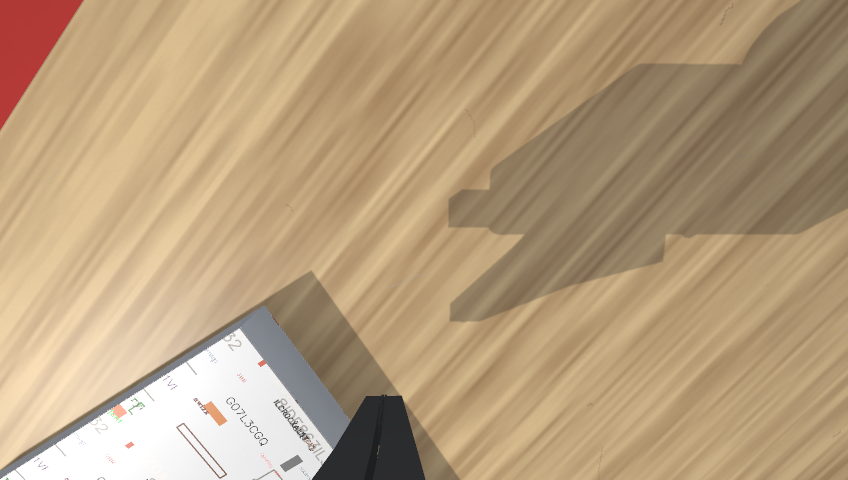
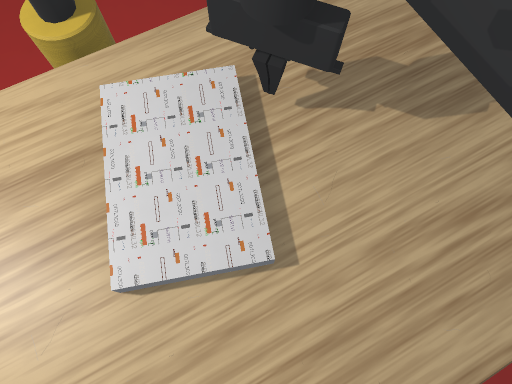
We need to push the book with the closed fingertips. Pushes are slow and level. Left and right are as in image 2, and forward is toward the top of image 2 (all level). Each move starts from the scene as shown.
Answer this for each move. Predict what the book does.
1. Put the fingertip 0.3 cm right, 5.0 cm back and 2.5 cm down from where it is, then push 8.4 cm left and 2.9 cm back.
It slides along with almost no turn.
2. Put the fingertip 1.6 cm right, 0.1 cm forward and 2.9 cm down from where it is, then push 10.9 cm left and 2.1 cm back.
It slides, and turns counterclockwise by about 25° (seen from above).
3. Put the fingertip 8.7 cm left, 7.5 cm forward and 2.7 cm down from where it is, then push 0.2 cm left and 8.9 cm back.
It slides along with almost no turn.
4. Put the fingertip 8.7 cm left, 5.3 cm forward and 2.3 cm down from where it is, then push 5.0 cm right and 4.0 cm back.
It slides, and turns clockwise by about 15° (seen from above).
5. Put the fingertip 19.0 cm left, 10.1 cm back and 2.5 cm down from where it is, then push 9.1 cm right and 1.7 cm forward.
It slides along with almost no turn.
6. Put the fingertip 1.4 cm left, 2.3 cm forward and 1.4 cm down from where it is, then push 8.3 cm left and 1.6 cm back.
It slides, and turns counterclockwise by about 25° (seen from above).
